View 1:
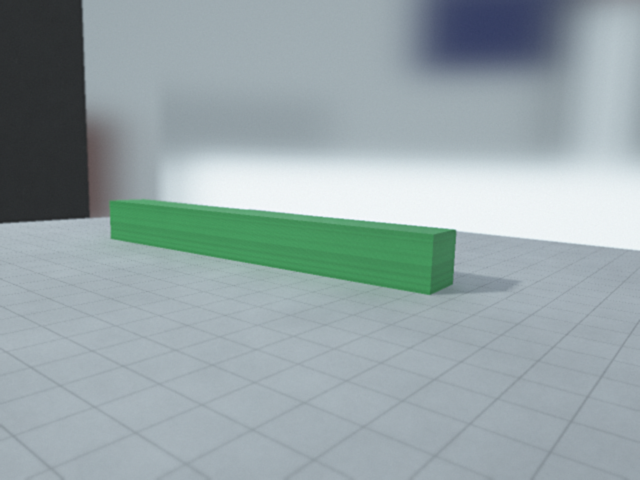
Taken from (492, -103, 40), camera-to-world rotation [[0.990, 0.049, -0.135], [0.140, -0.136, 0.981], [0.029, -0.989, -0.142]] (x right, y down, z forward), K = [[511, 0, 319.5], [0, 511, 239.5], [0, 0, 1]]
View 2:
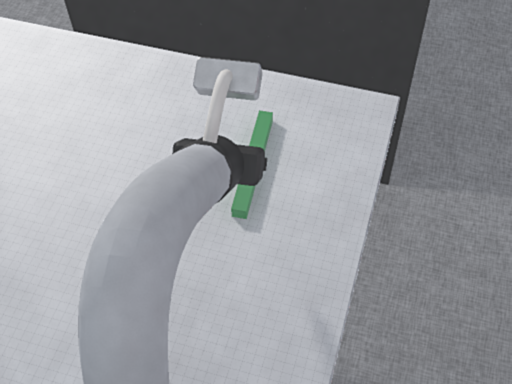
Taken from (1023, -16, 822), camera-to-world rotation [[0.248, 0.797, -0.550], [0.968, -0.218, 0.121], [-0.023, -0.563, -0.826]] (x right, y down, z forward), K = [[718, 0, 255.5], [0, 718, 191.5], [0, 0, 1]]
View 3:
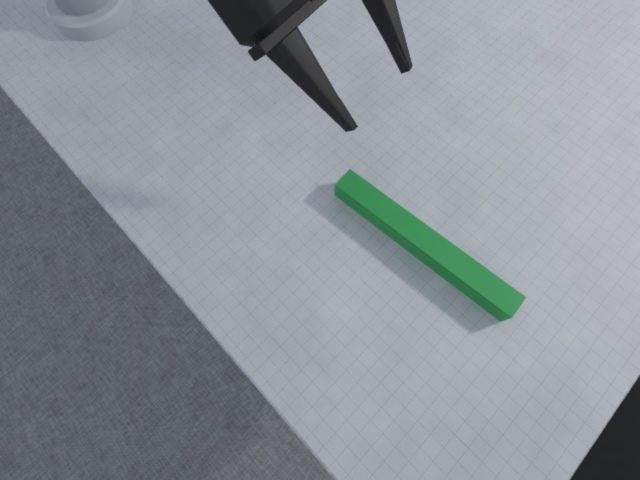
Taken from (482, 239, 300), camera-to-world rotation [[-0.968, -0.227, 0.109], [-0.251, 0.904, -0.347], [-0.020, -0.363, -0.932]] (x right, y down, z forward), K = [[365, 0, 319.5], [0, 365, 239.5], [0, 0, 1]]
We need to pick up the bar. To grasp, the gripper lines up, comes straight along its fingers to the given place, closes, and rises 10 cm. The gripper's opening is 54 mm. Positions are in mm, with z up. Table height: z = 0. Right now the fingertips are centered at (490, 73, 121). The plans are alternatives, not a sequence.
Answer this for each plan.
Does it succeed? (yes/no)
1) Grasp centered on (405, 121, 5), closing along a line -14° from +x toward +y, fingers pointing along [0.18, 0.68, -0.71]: no
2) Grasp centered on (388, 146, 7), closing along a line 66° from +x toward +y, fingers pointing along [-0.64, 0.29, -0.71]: yes
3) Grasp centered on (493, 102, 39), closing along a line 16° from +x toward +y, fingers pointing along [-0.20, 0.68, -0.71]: no
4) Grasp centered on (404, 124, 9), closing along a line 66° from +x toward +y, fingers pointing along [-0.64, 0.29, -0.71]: yes
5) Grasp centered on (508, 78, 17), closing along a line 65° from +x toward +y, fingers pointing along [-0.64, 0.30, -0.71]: yes
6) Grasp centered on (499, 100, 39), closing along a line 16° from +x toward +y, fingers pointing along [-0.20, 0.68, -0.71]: no
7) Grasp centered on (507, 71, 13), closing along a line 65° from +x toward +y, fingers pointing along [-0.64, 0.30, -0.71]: yes
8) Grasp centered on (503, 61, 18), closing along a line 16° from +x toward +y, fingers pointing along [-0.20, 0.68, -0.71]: no
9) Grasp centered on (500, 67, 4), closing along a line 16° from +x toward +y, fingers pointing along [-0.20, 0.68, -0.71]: no
